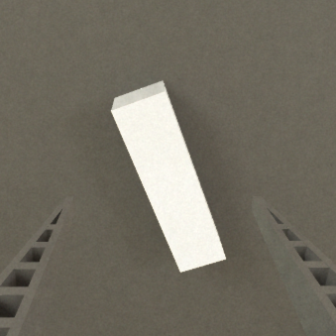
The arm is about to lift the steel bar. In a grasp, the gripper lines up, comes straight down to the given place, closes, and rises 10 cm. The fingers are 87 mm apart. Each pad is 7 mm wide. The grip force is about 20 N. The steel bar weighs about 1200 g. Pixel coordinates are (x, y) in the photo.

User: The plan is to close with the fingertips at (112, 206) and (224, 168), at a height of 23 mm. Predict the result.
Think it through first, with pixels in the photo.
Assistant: Way in: clear.
The fingers overlap it by 6 mm from their tips.
Width at the pads: 36 mm
Once gripped, the pads press on it head-on.
Weight: about 1200 g
Center of mass: (172, 180), 1 mm horizontally from the middle of where it's gripped
The pads can hold that.
Answer: It's held firmly, and lifts cleanly.
